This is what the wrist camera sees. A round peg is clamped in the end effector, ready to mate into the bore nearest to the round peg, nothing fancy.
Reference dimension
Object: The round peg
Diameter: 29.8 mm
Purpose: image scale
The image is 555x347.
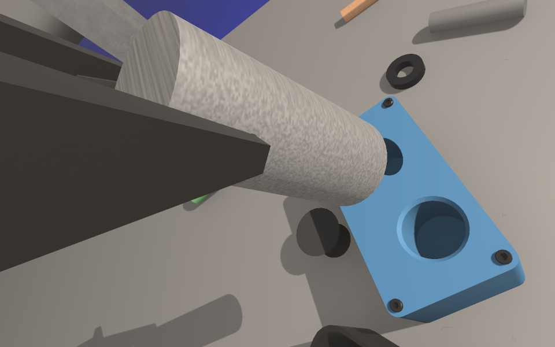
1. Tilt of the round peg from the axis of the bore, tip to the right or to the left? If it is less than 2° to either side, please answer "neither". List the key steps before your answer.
Tip at (345,162)
50 mm back along its center line: (226,119)
If it were straight, that would be at (249,74)
The difference has a component of 27.5 px to the left
At about 3.64 px/mm, that's 27.5 / 3.64 = 7.6 mm
Its tail end leans asin(7.6 / 50) = 9° that way, so its tip points to the right
Final answer: right
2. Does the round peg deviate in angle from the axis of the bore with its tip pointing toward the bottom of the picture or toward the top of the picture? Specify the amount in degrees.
10° up
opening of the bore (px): (430,227)
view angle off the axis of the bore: 20°
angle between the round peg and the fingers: 12°
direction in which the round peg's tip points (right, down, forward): [0.70, 0.17, 0.69]
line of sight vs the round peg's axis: 35°
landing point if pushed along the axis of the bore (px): (418,228)
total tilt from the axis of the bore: 13°
